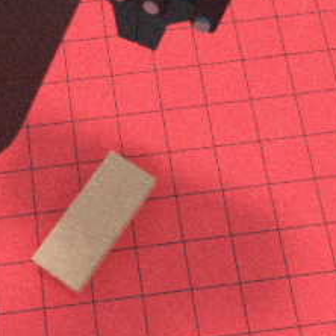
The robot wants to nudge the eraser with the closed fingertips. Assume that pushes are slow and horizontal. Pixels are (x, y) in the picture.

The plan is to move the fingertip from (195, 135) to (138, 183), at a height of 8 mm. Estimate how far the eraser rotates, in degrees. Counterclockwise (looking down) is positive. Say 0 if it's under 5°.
0
